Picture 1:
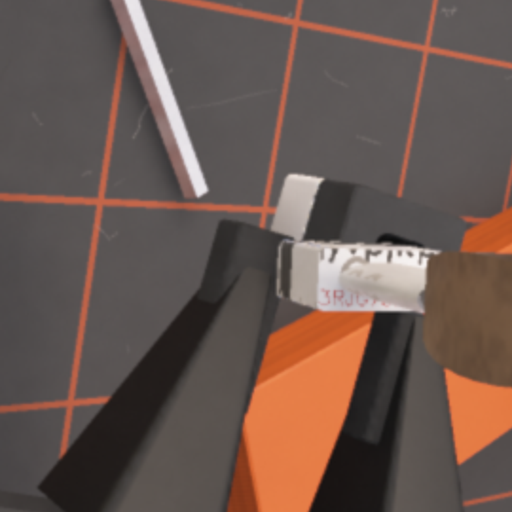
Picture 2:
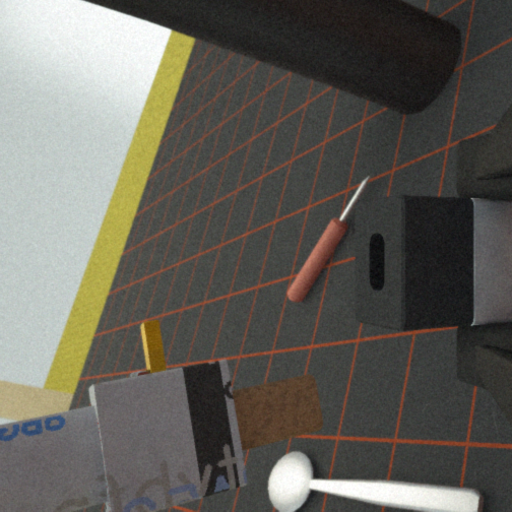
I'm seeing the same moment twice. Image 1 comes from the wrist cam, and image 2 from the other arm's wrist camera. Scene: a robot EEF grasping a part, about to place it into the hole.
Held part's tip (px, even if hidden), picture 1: (310, 263)
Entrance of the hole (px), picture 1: (400, 254)
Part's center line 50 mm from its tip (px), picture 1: (484, 303)
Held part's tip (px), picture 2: (314, 401)
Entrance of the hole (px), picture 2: (376, 262)
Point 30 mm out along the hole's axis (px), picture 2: (154, 266)
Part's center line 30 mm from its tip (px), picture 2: (48, 465)
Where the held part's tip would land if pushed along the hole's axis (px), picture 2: (392, 391)
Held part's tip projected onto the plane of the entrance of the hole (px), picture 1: (274, 253)
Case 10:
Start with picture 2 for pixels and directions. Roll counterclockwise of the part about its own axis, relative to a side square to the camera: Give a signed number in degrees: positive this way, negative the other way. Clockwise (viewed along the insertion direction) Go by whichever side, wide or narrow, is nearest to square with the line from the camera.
-1
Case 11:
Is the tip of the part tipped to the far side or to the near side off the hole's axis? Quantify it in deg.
Near side, 2°
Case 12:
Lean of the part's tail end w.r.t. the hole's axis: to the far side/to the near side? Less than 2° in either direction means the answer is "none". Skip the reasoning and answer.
none
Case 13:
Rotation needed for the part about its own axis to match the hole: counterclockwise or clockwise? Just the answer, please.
Clockwise
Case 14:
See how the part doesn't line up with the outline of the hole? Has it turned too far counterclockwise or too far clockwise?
counterclockwise
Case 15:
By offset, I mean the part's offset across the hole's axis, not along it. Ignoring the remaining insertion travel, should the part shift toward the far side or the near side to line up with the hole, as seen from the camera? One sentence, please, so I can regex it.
It should shift toward the far side.
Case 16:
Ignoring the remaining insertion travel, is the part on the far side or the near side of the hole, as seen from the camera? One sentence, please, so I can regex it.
It is on the near side.
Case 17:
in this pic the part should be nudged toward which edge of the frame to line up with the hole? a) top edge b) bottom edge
a
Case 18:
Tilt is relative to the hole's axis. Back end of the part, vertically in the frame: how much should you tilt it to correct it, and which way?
6°, up
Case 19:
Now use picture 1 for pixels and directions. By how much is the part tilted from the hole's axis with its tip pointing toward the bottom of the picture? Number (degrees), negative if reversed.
+1
